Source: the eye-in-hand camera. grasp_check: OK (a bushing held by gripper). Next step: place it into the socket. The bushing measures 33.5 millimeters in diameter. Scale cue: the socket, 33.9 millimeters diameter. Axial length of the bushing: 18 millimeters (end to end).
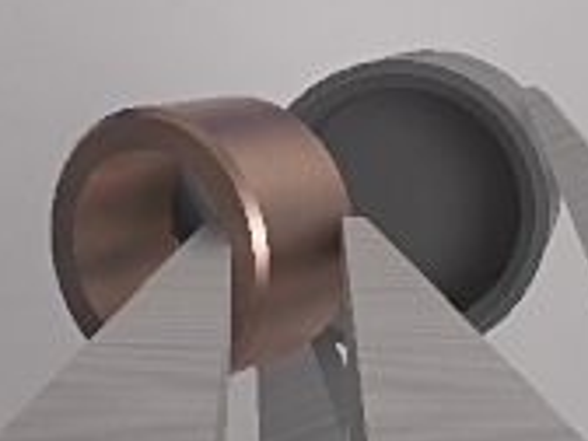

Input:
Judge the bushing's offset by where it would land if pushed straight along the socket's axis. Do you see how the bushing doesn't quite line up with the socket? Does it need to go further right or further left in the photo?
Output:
It needs to go further right.
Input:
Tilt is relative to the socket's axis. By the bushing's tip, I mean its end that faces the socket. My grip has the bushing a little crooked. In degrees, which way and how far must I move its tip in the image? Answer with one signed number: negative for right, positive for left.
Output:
22°
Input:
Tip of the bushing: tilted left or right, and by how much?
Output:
Right by 22°
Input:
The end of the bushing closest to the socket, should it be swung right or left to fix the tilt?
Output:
It should be swung left.
